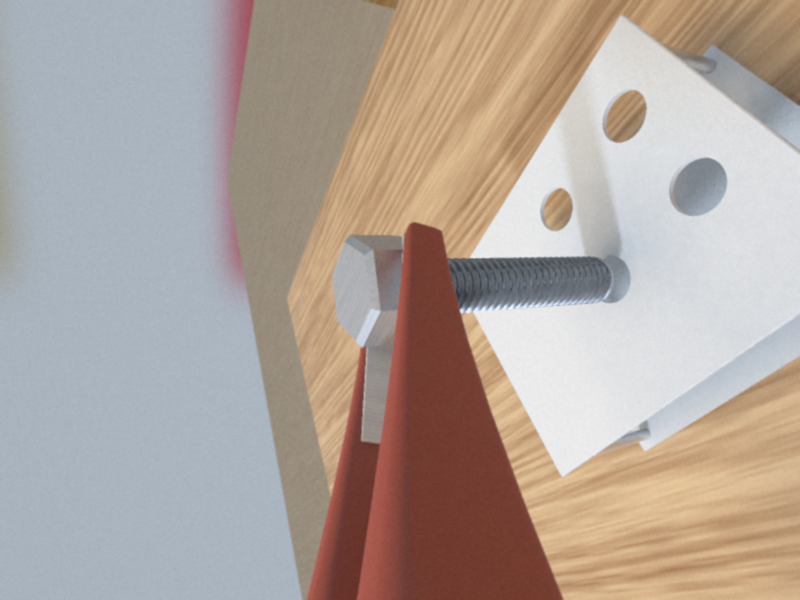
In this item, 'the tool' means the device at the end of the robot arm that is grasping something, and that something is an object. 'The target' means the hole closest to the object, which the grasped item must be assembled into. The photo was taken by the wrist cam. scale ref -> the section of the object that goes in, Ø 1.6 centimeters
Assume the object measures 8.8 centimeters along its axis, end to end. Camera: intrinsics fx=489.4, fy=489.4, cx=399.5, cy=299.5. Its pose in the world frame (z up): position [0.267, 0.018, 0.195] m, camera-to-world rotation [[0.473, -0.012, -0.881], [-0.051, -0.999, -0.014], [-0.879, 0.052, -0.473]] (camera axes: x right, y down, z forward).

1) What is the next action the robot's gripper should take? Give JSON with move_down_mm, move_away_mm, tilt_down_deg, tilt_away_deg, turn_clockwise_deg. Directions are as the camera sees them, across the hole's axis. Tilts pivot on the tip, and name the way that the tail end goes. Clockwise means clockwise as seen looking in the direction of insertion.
{"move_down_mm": 0.1, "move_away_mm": -0.1, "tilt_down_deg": 0, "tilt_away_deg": 0, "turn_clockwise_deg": 0}
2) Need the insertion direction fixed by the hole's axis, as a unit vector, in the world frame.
[0.00, 0.00, -1.00]
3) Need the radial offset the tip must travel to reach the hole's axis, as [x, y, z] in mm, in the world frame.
[0.1, -0.1, 0.0]
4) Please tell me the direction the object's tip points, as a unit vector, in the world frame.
[0.00, 0.00, -1.00]
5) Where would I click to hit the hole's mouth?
[609, 279]
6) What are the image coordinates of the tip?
[594, 279]
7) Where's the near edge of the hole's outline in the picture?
[630, 278]
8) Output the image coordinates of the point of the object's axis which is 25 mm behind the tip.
[538, 282]
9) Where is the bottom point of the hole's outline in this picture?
[610, 303]
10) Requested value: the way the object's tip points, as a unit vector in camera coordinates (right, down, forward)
[0.88, -0.05, 0.48]
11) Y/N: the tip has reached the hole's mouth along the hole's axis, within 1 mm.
no
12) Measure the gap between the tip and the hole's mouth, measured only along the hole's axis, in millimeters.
7
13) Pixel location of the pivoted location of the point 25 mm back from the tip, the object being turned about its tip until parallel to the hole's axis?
[538, 282]
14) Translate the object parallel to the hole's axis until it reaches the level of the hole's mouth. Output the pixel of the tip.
[609, 279]
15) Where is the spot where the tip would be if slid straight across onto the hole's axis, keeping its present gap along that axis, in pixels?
[594, 280]
